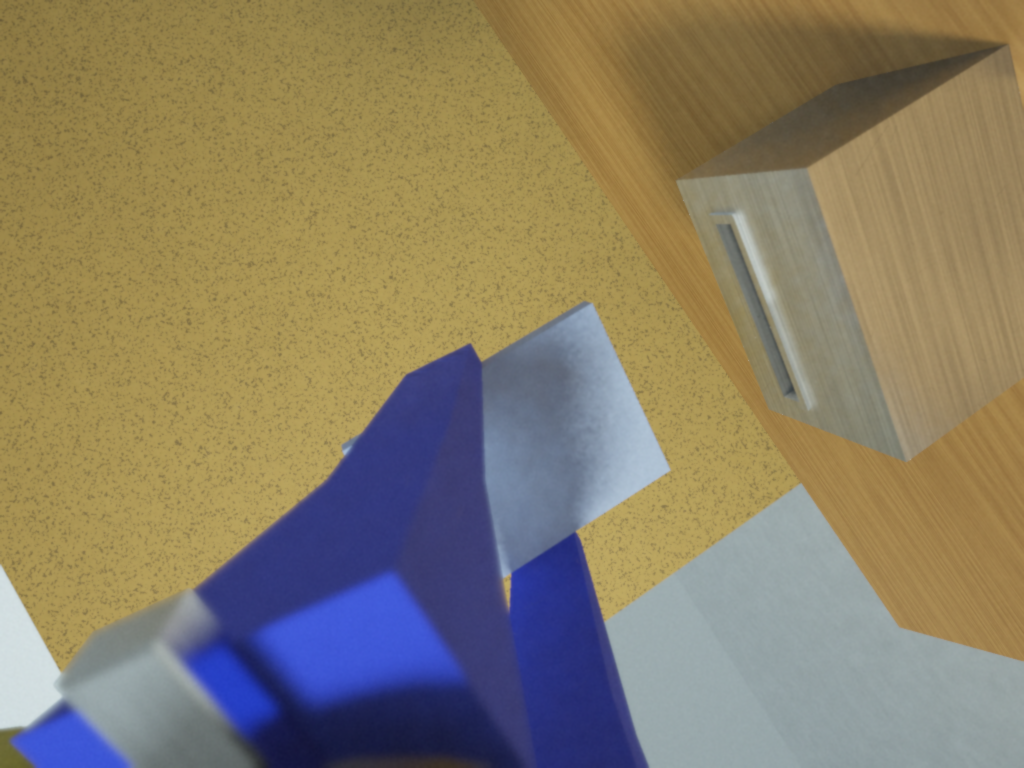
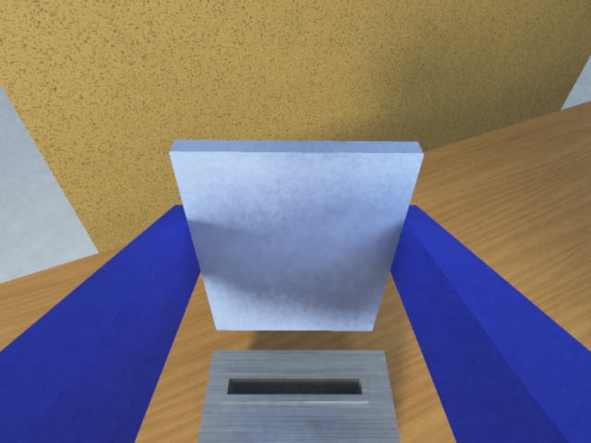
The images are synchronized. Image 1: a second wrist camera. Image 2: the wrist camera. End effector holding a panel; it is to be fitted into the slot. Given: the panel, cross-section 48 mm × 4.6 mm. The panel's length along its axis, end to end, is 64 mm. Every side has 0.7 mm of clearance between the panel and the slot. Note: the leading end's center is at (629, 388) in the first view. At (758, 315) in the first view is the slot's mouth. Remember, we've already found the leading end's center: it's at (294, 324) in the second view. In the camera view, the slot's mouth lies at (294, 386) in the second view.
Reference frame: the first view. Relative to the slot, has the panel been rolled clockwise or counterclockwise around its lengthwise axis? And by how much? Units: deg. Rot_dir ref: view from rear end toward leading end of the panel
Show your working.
Across its leading end, its midline runs from (588, 301) to (666, 466)
Matched to the slot, that would run from (588, 301) to (666, 466)
So it's rolled about 0°
=> 0°
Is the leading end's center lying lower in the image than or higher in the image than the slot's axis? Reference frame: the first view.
Higher
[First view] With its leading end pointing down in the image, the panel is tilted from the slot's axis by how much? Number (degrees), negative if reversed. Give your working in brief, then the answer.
Leading end at (629, 388)
30 mm back along its center line: (523, 453)
If it were straight, that would be at (525, 455)
The difference has a component of 2.5 px up in the image
At about 4.28 px/mm, that's 2.5 / 4.28 = 0.6 mm
Its rear end leans asin(0.6 / 30) = 1° that way, so its leading end points down in the image
=> 1
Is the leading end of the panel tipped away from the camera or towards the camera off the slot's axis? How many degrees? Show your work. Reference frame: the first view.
Leading end at (629, 388)
30 mm back along its center line: (523, 453)
If it were straight, that would be at (525, 455)
The difference has a component of 0.3 px away from the camera
At about 0.52 px/mm, that's 0.3 / 0.52 = 0.6 mm
Its rear end leans asin(0.6 / 30) = 1° that way, so its leading end points towards the camera
=> Towards, 1°
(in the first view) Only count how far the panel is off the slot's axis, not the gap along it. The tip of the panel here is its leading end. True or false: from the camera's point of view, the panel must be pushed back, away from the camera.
False
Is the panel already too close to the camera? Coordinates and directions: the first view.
No
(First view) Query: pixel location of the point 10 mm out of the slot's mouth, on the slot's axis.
(726, 337)
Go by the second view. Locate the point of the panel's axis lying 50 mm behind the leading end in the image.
(296, 203)
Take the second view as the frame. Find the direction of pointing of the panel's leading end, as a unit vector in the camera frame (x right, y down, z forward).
[-0.01, 0.72, 0.69]
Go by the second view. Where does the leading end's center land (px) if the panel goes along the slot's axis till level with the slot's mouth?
(294, 371)
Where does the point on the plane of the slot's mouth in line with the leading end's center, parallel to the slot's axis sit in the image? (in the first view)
(745, 313)
